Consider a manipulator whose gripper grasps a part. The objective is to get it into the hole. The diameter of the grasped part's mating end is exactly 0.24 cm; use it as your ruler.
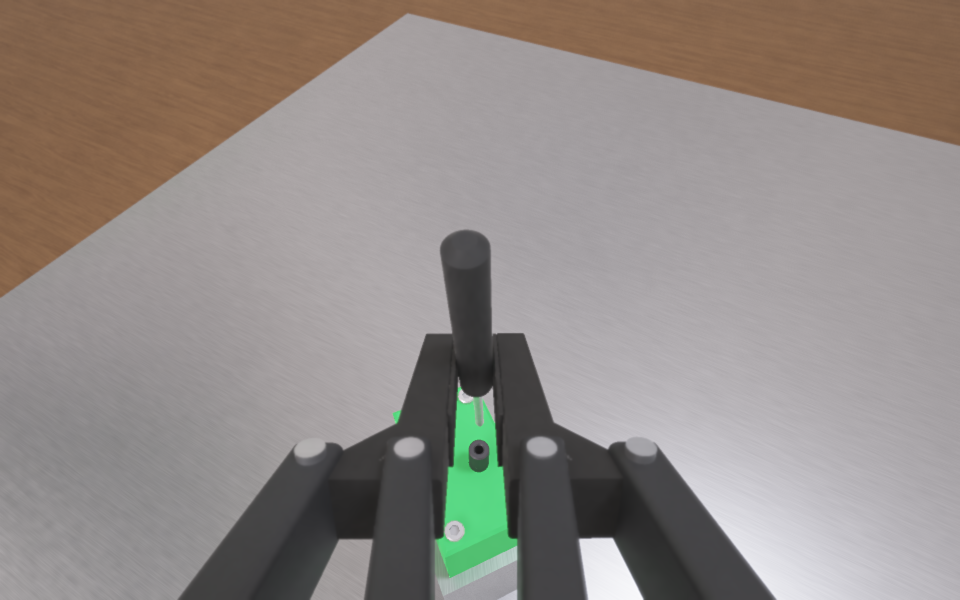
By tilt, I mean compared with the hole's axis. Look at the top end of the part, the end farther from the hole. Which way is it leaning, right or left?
Left
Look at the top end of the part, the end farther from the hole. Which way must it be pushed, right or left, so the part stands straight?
Right
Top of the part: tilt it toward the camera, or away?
Away
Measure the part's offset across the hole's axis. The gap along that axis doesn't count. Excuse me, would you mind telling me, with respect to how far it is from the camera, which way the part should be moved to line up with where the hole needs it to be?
Nearer the camera
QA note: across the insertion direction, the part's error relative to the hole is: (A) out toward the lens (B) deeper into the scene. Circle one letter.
B
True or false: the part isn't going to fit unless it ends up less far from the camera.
True
